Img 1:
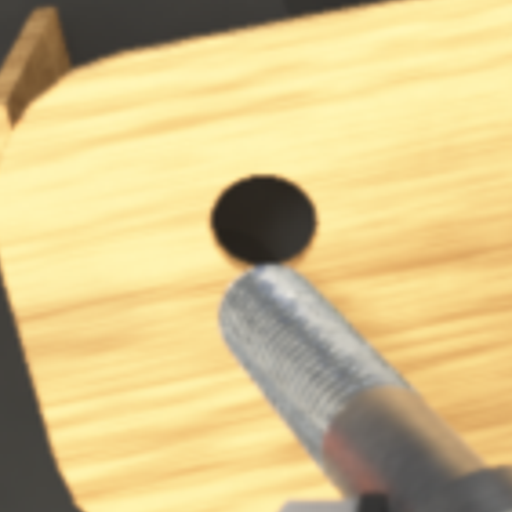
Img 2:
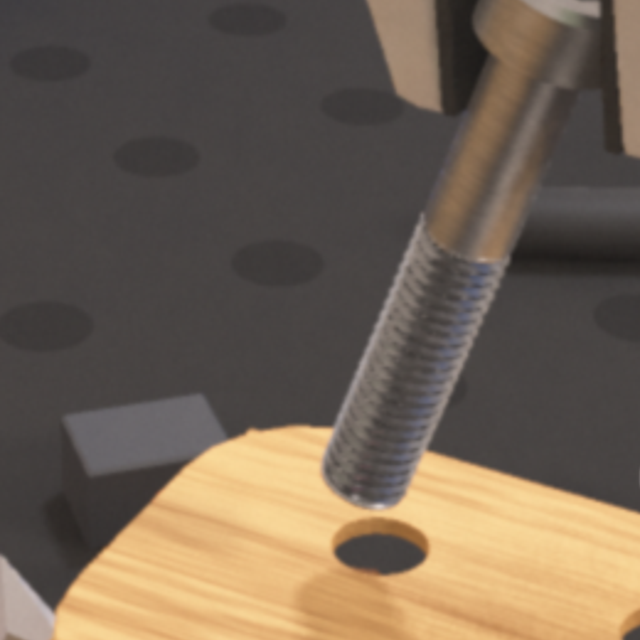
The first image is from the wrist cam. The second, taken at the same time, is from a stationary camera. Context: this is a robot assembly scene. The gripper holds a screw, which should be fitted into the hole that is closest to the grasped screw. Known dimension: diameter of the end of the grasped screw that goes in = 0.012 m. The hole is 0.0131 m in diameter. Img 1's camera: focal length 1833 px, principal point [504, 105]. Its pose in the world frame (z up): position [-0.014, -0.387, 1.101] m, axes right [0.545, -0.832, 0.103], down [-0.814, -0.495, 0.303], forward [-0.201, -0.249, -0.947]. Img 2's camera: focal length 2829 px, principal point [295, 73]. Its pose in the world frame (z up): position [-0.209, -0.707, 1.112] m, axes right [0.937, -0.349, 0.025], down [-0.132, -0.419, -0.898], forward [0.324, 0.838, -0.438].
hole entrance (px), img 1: [263, 225]
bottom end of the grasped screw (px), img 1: [265, 311]
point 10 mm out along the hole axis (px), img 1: [262, 256]
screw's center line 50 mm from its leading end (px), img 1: [412, 481]
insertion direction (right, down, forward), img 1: [-0.10, -0.30, 0.95]
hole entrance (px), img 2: [380, 545]
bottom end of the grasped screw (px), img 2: [361, 481]
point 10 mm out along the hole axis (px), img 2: [383, 482]
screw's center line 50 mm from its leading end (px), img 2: [492, 173]
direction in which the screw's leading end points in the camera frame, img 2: [-0.30, 0.81, 0.51]
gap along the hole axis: 13.3 mm
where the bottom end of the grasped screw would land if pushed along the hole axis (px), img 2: [358, 566]
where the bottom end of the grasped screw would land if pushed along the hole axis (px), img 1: [268, 266]

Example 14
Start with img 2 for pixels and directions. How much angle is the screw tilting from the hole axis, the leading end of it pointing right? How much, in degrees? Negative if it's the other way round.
-16

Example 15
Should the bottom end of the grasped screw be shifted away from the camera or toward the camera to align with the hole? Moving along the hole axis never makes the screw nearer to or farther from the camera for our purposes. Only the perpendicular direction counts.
away

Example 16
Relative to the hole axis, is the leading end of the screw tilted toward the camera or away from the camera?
away

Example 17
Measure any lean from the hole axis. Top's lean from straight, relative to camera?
5° toward the camera.
